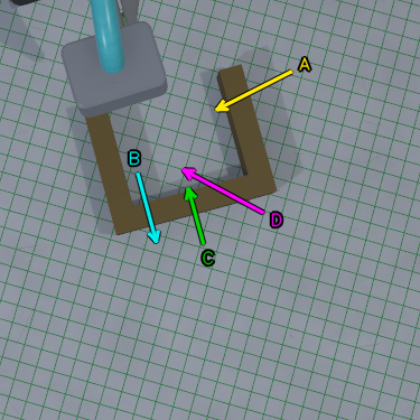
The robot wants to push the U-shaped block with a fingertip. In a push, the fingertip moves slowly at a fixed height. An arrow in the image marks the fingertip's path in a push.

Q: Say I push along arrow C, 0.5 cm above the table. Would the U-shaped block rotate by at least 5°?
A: No.
